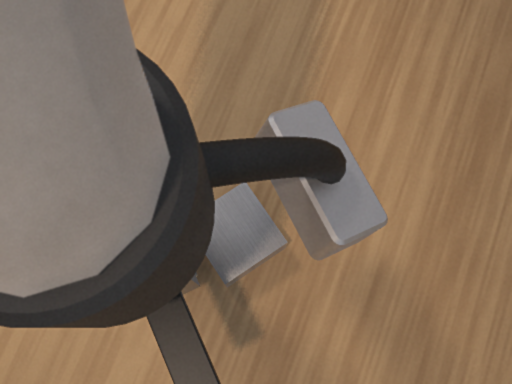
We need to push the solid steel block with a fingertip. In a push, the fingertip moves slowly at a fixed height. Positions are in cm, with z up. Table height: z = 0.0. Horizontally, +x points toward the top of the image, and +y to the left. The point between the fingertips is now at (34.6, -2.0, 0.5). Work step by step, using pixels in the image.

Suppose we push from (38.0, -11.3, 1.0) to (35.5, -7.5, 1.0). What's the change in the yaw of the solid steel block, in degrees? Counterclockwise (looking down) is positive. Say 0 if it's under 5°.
Center of mass: (236, 234)
Path: (333, 205) to (268, 248)
Looking along the push, its line passes 1.7 cm left of the center of mass.
Pushing on the left turns it clockwise.
Answer: -22
